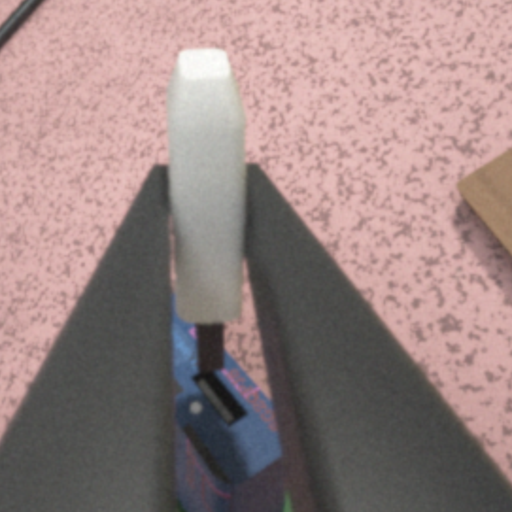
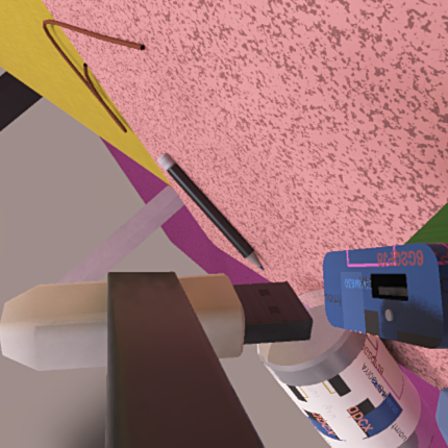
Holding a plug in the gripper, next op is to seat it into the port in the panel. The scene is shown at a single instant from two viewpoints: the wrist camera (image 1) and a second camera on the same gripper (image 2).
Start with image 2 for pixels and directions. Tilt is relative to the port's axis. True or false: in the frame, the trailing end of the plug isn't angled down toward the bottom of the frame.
False
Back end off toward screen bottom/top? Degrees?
Toward screen bottom, 3°
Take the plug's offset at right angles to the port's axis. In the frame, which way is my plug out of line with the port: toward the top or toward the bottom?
bottom
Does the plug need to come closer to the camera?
No.
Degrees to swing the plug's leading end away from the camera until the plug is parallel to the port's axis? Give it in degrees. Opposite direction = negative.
0
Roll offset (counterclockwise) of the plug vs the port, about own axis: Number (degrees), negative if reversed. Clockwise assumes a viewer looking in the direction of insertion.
-32
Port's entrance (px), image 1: x=218, y=395
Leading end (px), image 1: x=208, y=341
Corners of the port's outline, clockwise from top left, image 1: x=189, y=377, x=209, y=365, x=249, y=414, x=228, y=427
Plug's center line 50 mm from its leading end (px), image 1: x=204, y=82
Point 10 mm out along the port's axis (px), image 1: x=220, y=356
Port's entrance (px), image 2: x=388, y=286
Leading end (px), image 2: x=299, y=309
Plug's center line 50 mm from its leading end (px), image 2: x=21, y=327
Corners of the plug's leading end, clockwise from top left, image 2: x=288, y=280, x=314, y=319, x=310, y=341, x=285, y=300
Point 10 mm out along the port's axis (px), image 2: x=334, y=286
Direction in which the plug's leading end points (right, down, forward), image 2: [1.00, -0.05, 0.04]
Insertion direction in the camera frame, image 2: [1.00, 0.00, 0.03]
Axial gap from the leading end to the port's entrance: 17.4 mm
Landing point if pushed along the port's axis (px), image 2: x=393, y=308
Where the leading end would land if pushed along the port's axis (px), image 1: x=205, y=410
